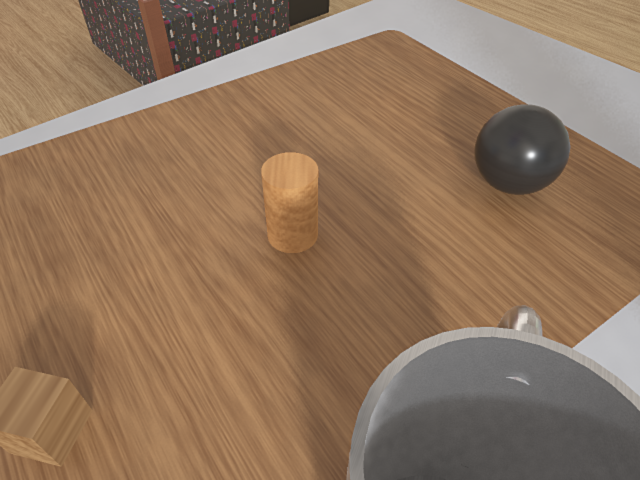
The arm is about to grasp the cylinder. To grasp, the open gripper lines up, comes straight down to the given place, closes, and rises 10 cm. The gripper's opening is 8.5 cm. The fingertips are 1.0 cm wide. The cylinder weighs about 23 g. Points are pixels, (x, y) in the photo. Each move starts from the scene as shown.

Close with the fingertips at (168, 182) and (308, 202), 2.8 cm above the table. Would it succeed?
No.

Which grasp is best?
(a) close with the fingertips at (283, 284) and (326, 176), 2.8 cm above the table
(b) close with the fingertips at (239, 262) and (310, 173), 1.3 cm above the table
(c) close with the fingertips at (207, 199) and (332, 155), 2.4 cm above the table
(b)

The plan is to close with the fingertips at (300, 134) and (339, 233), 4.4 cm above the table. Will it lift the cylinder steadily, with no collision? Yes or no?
No

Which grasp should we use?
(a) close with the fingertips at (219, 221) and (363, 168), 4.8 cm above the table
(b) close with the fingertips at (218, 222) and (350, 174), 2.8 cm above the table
(b)

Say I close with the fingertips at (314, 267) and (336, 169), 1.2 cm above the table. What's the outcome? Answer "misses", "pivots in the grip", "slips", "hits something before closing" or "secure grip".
slips
